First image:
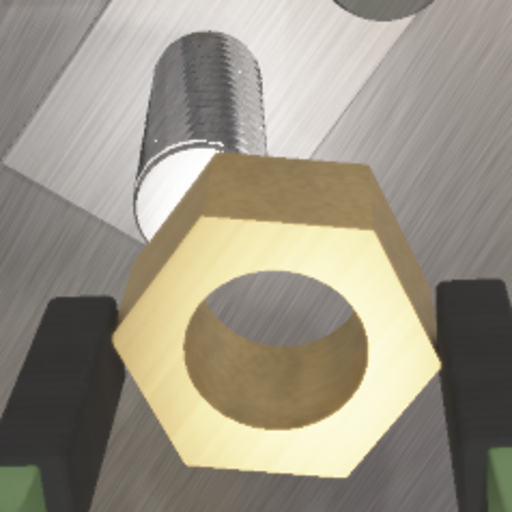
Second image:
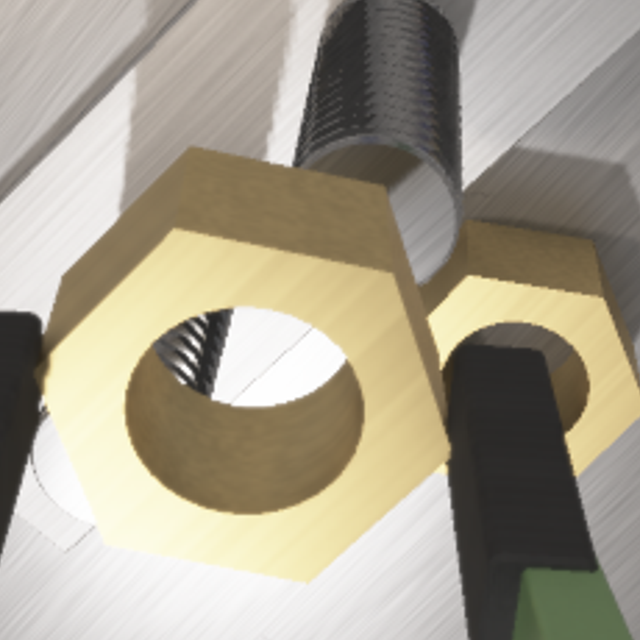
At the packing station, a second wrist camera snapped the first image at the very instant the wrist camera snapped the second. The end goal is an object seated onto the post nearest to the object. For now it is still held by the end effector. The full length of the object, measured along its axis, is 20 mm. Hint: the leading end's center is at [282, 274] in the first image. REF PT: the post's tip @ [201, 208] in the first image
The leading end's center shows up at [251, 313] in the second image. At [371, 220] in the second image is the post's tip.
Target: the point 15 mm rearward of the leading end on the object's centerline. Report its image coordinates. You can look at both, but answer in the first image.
[277, 330]
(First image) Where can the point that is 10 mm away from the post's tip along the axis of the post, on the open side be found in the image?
[200, 235]
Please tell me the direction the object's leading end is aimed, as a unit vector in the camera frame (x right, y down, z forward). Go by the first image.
[0.02, -0.32, 0.95]
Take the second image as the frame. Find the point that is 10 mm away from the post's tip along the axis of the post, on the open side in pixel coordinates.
[367, 256]
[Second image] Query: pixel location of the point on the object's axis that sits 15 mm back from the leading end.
[246, 384]
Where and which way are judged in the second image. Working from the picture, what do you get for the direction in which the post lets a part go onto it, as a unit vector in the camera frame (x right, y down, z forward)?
[0.10, -0.32, 0.94]
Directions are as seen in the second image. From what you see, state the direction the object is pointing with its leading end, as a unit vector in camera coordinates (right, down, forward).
[0.02, -0.32, 0.95]
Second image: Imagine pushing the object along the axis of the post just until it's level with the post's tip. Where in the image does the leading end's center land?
[274, 213]
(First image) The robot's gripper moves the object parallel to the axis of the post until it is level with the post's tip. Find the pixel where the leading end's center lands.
[275, 199]
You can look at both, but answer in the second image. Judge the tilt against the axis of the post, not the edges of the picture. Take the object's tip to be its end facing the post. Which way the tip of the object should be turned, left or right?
It should be turned to the right.
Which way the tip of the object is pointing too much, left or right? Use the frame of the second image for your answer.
It points too much to the left.
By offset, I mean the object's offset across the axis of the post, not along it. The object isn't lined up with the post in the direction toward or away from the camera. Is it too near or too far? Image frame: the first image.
Too near
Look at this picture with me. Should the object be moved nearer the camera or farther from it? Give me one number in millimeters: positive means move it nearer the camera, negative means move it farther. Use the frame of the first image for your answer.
-1.3 mm
